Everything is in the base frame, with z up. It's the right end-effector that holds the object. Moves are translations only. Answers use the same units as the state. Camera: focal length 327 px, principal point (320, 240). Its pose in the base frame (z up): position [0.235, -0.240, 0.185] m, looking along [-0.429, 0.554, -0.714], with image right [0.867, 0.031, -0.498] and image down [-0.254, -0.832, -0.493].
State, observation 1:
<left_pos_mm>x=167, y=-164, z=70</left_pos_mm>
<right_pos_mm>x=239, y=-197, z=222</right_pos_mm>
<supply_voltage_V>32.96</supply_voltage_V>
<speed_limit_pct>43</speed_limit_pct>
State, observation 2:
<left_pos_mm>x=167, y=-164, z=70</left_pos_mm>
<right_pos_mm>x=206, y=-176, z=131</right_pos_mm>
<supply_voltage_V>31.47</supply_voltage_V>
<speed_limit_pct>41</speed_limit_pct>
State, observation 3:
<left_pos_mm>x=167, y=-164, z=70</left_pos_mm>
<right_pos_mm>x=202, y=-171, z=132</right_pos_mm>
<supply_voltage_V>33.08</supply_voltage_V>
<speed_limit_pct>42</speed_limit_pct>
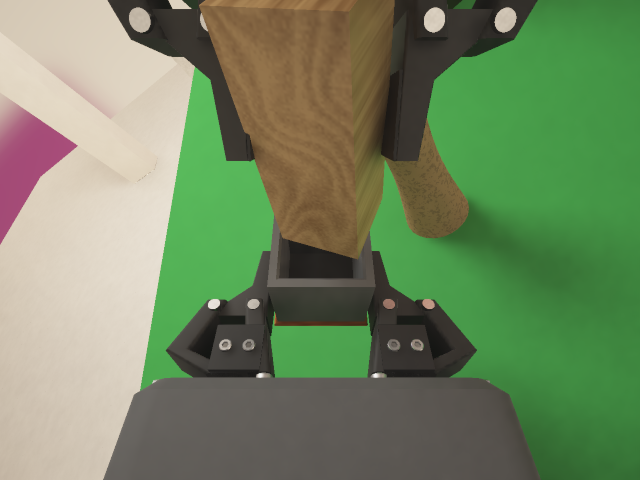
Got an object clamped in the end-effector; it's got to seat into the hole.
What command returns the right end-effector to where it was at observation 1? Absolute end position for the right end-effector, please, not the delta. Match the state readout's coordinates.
x=239, y=-197, z=222

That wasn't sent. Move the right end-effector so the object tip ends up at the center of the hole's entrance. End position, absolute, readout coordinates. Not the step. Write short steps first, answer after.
Now at x=202, y=-171, z=132
Move by x=-11, y=-1, z=-10
x: 202 - 11 = 191
y: -171 - 1 = -172
z: 132 - 10 = 122
Answer: x=191, y=-172, z=122

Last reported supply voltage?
33.08 V

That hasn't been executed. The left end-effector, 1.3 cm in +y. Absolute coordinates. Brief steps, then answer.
Now at x=167, y=-164, z=70
Move by x=0, y=13, z=0
x: 167 + 0 = 167
y: -164 + 13 = -151
z: 70 + 0 = 70
Answer: x=167, y=-151, z=70
